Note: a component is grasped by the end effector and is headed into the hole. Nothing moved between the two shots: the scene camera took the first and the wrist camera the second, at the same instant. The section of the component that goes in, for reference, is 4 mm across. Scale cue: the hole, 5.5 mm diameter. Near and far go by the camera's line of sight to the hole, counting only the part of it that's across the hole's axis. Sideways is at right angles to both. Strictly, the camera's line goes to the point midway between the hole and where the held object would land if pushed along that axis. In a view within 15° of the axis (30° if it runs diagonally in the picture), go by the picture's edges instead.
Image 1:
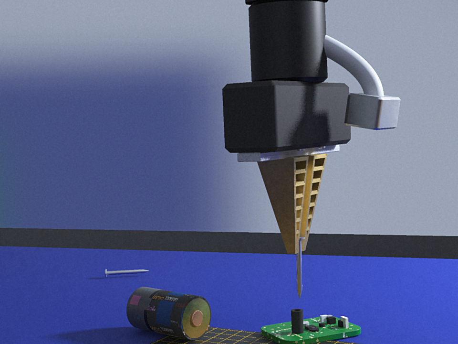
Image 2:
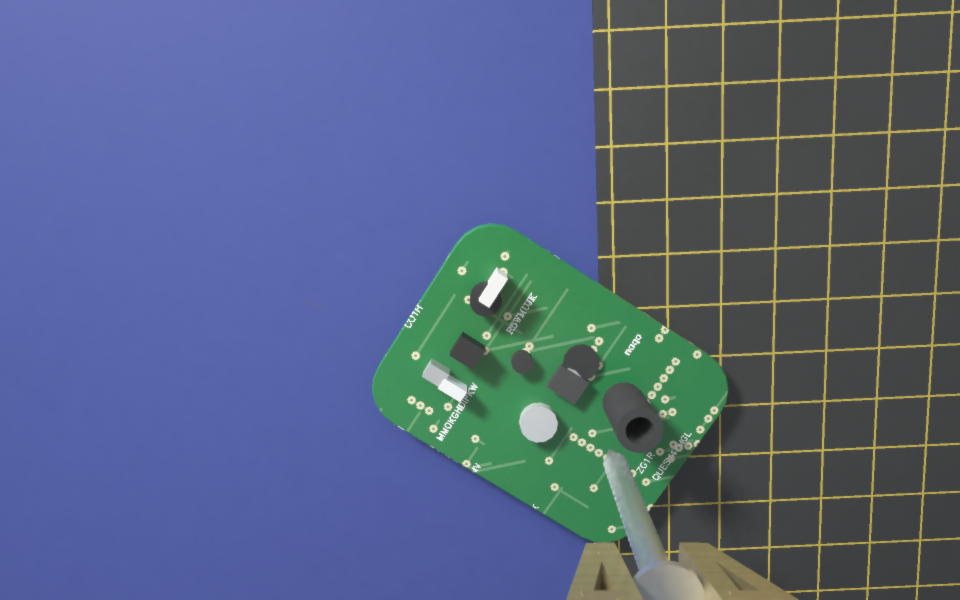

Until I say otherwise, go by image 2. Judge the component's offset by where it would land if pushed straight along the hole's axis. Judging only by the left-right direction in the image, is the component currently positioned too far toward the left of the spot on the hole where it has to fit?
Yes
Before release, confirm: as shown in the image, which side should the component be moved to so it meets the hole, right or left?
Right
